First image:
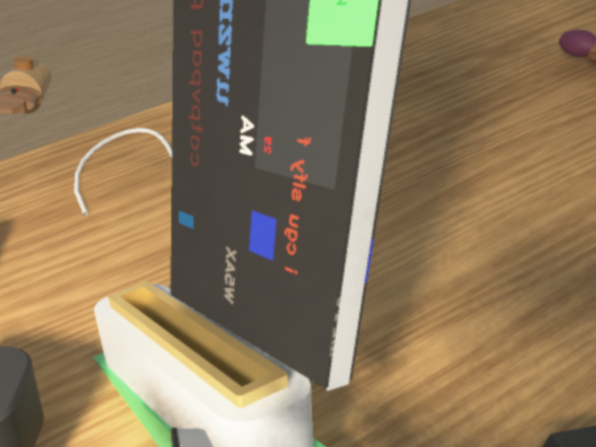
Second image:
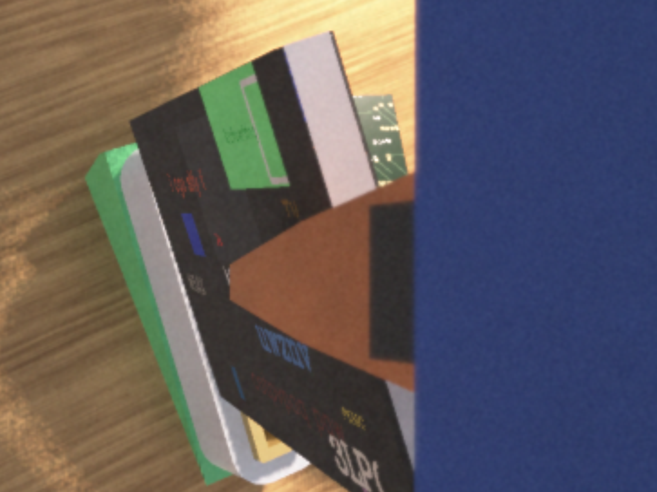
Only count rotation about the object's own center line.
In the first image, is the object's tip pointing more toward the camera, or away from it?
away
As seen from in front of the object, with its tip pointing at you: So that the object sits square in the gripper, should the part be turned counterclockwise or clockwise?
counterclockwise
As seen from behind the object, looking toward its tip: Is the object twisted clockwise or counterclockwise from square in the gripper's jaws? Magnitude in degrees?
21° counterclockwise
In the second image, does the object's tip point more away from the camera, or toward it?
away
